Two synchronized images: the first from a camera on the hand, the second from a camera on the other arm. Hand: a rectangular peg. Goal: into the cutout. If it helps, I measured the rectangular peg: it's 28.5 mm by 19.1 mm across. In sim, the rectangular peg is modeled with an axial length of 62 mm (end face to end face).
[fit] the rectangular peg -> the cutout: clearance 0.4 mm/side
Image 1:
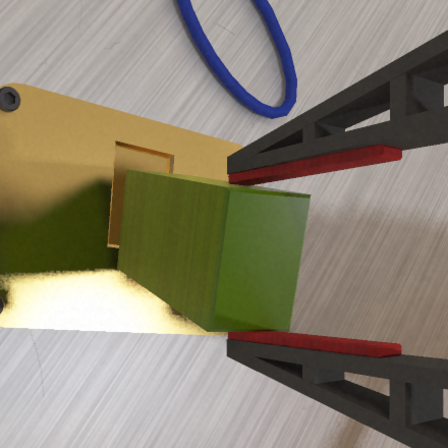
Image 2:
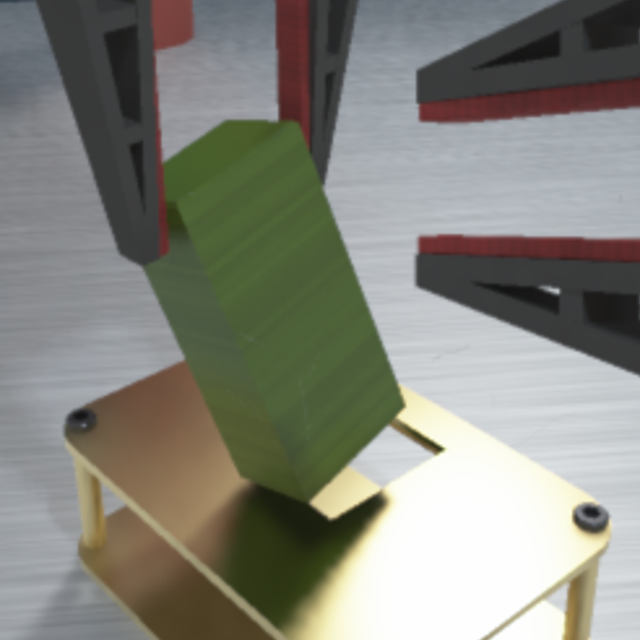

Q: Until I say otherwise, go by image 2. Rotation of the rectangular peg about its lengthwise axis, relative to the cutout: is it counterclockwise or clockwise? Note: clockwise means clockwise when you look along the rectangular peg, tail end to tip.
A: counterclockwise
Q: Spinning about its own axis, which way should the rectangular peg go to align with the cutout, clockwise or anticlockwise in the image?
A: It should go clockwise.
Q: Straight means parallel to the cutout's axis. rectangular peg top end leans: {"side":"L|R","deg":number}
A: {"side":"L","deg":19.0}
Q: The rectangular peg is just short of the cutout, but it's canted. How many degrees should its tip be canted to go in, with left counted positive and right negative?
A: +19.0°
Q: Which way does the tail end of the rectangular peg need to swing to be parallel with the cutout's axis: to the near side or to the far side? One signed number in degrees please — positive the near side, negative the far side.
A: 0.4
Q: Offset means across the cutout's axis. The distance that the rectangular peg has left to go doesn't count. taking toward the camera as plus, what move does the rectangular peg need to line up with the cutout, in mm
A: -5 mm
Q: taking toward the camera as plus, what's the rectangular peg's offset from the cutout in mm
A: +5 mm
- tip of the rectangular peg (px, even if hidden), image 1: (152, 221)
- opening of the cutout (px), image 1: (142, 199)
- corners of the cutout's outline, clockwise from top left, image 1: (117, 144), (171, 157), (165, 251), (110, 243)
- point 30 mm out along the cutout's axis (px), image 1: (207, 187)
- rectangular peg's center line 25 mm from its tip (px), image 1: (186, 234)
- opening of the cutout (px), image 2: (352, 456)
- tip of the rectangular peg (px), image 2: (324, 444)
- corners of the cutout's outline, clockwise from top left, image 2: (262, 463), (371, 404), (442, 449), (331, 514)
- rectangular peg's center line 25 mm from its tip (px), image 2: (279, 337)
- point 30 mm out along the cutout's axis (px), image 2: (353, 324)
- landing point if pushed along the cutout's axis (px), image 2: (324, 471)
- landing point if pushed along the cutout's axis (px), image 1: (140, 222)
